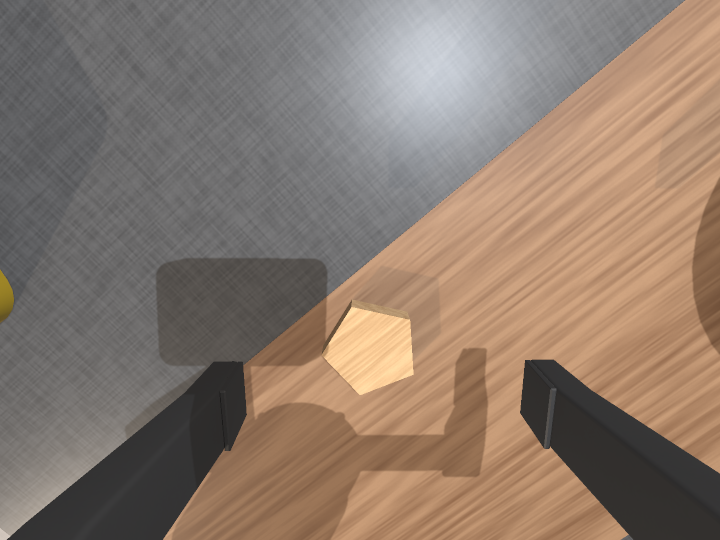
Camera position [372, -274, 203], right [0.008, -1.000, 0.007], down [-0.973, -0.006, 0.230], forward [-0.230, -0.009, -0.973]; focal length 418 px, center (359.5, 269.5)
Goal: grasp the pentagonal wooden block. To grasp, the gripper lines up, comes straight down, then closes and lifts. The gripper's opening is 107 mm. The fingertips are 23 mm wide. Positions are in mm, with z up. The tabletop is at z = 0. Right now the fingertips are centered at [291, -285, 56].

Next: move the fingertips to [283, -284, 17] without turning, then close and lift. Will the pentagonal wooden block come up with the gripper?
No

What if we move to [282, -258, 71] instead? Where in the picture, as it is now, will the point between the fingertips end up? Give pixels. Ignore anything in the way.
[311, 429]

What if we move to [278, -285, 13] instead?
[377, 367]

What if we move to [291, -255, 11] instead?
[318, 340]

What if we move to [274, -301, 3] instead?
[408, 364]

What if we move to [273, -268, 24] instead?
[342, 385]

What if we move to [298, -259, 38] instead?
[322, 349]
